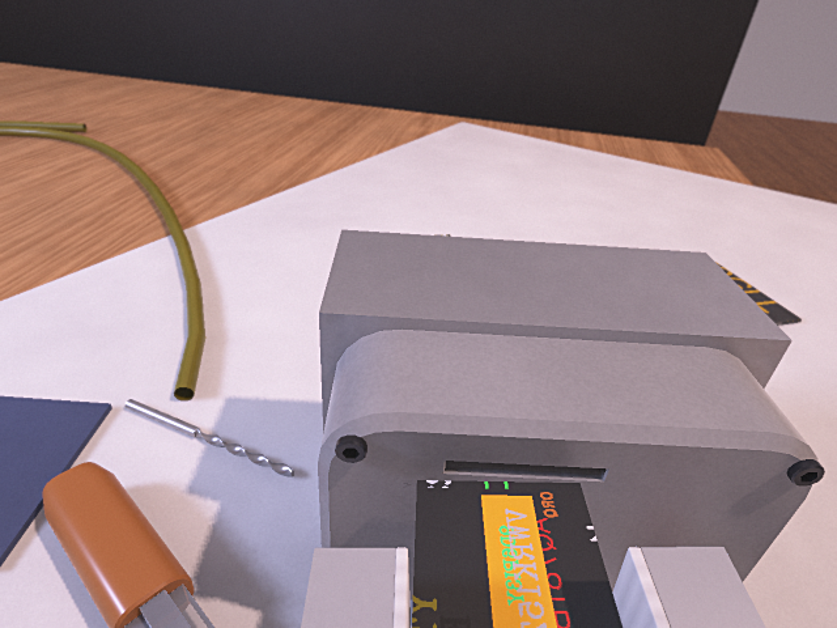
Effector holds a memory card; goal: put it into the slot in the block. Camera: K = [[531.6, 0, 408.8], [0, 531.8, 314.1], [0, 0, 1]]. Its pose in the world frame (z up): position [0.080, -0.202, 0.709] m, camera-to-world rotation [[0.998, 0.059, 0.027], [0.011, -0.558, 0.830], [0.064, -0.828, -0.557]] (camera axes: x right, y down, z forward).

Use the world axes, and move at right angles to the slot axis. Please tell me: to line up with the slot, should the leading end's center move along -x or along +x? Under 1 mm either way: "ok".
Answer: +x

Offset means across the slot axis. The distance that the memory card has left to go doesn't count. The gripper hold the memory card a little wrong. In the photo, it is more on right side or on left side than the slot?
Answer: Left side

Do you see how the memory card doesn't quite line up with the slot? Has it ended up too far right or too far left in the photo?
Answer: It's ended up too far left.

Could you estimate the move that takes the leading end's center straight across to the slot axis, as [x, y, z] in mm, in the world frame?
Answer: [4.4, 0.0, 1.1]

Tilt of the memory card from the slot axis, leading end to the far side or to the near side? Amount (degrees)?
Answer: far side, 3°

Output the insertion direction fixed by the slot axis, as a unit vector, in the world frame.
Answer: [0.00, 1.00, 0.00]

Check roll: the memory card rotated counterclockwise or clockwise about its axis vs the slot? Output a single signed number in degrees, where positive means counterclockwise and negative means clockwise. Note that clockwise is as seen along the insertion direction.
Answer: 5

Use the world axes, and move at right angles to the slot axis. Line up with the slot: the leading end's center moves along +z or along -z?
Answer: +z

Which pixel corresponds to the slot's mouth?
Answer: (525, 471)

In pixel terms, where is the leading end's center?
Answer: (497, 485)

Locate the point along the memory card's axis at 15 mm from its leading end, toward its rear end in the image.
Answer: (509, 580)

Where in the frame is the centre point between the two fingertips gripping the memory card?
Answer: (511, 583)

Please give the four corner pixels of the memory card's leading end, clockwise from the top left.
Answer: (417, 479), (579, 481), (577, 491), (417, 488)

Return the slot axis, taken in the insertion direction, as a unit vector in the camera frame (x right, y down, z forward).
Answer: [0.01, -0.56, 0.83]

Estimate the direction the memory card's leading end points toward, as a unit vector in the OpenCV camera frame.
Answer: [0.04, -0.52, 0.85]

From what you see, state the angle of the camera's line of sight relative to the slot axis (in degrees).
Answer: 51°

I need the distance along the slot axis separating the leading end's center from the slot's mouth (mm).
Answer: 2.0 mm

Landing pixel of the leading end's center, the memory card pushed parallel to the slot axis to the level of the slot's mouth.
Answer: (495, 474)
